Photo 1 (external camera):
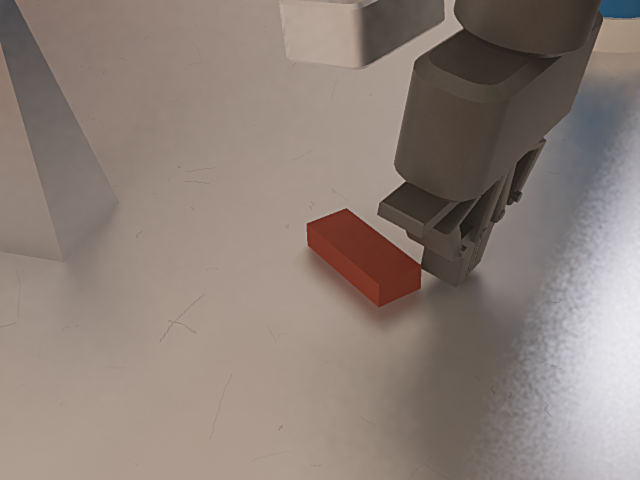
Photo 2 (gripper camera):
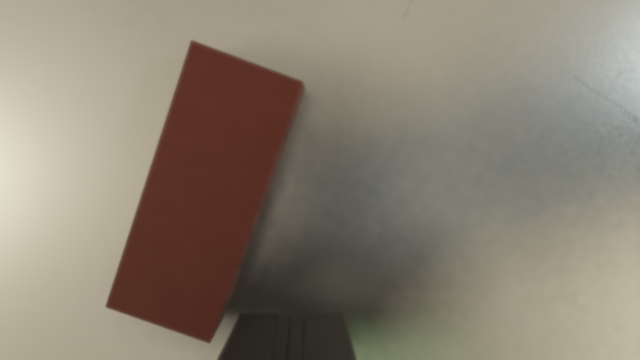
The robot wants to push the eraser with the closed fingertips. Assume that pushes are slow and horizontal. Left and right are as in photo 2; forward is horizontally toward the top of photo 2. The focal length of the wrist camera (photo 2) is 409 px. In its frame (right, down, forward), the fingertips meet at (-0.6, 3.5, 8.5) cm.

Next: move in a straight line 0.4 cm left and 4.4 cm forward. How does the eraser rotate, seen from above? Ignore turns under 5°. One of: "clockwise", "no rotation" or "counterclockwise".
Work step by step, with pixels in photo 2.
The push goes from (292, 348) to (269, 134).
In photo 2, it goes mostly up.
The center of mass is at (209, 193).
The push's line passes right of the center of mass.
Pushing up, right of the center of mass, turns it counterclockwise.
Answer: counterclockwise
